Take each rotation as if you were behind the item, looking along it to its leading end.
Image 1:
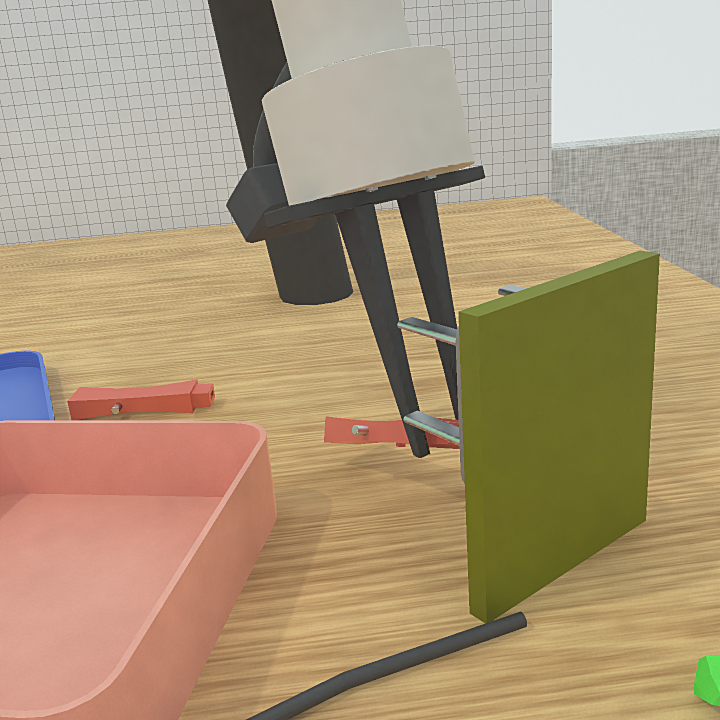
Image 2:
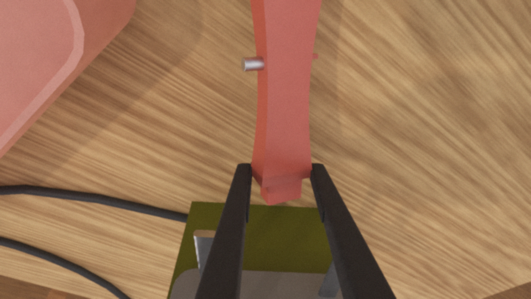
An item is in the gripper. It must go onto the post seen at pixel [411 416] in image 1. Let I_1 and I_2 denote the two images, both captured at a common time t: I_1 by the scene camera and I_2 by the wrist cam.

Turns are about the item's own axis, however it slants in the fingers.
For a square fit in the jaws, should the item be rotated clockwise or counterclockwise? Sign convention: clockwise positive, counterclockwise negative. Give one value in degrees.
23
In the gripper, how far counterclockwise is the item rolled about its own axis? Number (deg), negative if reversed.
23
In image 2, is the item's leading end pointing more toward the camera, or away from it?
Away
